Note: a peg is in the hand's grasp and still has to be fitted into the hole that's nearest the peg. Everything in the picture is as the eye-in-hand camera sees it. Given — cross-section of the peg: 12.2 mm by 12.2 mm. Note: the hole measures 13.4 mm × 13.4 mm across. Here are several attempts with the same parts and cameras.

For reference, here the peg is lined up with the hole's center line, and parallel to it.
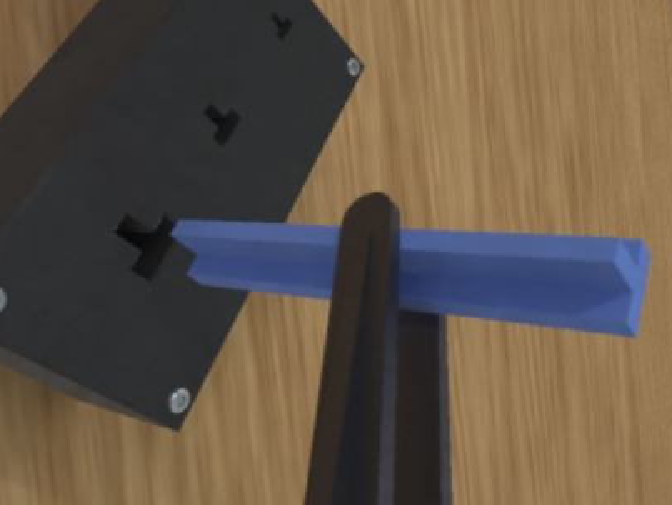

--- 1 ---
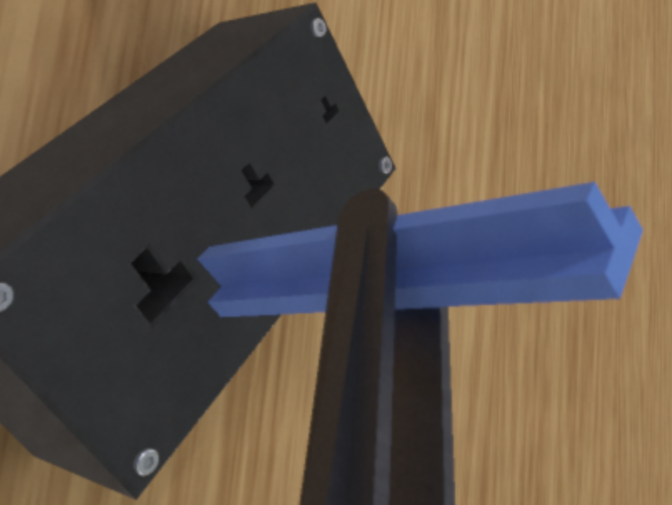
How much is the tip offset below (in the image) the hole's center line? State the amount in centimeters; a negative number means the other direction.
-0.23
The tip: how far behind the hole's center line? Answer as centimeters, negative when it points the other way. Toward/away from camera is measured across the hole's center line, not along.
0.44
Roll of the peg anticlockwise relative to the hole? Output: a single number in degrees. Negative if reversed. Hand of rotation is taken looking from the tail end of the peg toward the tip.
1
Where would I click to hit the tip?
(221, 274)
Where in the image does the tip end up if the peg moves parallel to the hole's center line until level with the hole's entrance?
(177, 269)

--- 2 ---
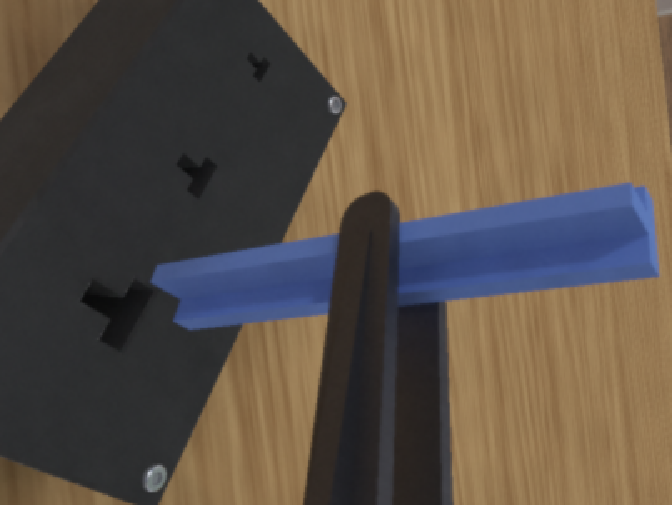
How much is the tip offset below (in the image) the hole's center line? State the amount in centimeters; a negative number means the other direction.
-0.45
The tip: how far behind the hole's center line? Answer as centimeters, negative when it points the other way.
0.22
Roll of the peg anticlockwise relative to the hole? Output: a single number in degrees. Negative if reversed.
3
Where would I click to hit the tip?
(177, 287)
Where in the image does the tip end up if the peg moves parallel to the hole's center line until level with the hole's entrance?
(129, 284)

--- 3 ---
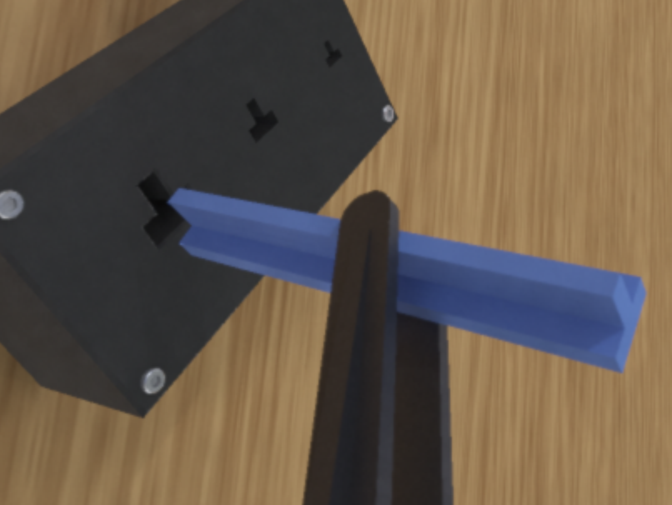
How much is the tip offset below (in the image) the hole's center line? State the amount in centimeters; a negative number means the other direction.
0.21
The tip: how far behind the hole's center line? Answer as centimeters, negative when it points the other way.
-0.27
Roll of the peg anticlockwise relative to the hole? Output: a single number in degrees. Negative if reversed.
13
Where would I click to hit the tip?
(192, 213)
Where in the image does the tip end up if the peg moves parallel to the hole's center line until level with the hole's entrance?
(152, 212)

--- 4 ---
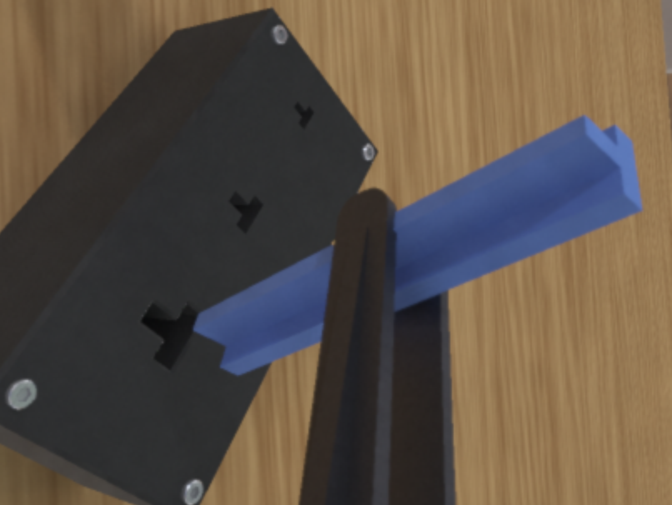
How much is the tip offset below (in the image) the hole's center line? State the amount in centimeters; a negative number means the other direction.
0.00
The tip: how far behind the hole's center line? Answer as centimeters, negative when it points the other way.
-0.40
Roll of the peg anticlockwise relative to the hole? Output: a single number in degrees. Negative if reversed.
5
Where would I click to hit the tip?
(221, 334)
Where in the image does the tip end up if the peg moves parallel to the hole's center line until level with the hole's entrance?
(153, 325)
